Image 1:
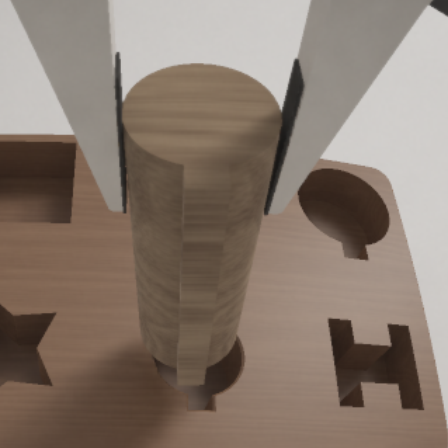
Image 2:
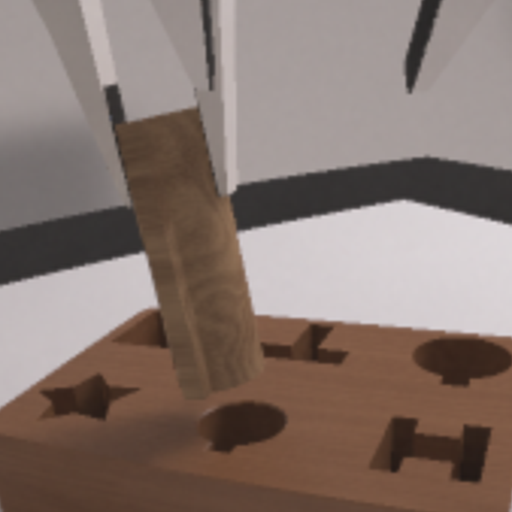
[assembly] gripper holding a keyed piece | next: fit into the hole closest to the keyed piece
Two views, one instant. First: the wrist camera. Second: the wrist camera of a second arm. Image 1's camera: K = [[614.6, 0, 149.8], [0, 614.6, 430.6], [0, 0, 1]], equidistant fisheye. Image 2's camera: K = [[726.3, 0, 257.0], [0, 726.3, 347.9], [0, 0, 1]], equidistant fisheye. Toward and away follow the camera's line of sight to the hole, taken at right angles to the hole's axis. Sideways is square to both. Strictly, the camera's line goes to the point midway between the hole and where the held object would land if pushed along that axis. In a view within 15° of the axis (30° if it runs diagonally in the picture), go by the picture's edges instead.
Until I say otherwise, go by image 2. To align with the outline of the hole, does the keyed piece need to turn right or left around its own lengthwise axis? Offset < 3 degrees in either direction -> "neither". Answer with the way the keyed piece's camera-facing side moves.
neither
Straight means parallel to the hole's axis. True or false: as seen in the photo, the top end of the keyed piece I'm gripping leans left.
True
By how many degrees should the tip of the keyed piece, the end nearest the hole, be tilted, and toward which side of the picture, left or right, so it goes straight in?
8° to the left
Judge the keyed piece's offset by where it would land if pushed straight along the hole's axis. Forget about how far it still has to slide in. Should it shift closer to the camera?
Yes
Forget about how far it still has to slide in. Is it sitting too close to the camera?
No
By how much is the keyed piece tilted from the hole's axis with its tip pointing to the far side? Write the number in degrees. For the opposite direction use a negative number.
-3
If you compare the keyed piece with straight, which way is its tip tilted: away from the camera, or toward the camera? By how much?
Toward the camera, 3 degrees
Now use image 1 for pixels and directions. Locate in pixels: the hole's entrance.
[198, 353]
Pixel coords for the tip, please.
[188, 325]
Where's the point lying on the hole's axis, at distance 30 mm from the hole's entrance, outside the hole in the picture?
[217, 310]
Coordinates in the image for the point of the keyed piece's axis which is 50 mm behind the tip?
[194, 231]
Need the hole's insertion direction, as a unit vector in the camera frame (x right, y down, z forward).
[-0.12, 0.32, 0.94]
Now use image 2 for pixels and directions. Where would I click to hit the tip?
[221, 373]
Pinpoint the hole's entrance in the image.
[241, 421]
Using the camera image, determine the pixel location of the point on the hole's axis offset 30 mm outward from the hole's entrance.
[235, 343]
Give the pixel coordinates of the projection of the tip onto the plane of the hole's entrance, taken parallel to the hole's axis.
[225, 418]
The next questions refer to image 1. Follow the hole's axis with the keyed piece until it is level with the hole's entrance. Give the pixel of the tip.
[179, 350]
